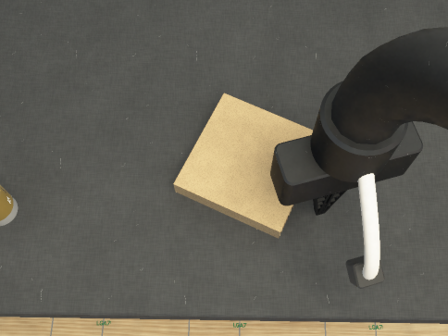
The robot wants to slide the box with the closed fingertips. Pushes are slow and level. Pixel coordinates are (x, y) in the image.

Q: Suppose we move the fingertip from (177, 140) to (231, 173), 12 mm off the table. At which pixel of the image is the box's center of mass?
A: (250, 163)

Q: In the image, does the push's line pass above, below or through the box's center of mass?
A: Below it

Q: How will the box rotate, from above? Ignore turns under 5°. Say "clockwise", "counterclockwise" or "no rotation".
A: counterclockwise
